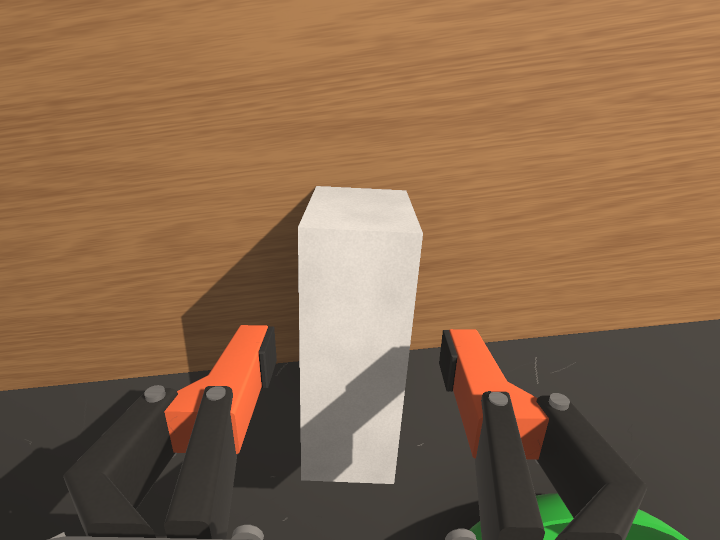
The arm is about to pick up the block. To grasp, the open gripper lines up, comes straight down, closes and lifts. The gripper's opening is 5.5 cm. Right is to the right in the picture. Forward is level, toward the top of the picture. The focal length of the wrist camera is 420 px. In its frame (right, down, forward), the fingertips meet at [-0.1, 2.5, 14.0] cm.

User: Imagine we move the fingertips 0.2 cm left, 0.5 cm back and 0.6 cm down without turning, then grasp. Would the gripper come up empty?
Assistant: Yes

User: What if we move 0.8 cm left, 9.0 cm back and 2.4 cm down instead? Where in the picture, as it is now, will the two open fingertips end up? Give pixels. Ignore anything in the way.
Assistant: [284, 473] and [400, 476]

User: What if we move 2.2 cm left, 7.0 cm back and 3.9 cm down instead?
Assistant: [258, 417] and [370, 419]

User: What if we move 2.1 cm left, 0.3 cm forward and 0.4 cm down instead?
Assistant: [216, 329] and [378, 332]

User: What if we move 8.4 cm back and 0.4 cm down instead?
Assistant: [293, 502] and [423, 505]

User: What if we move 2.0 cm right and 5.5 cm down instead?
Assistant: [342, 274] and [464, 276]

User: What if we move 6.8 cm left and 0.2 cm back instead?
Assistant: [75, 348] and [238, 351]

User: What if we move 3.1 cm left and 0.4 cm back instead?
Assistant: [186, 353] and [349, 356]

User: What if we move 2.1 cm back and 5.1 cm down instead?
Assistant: [300, 318] and [418, 320]
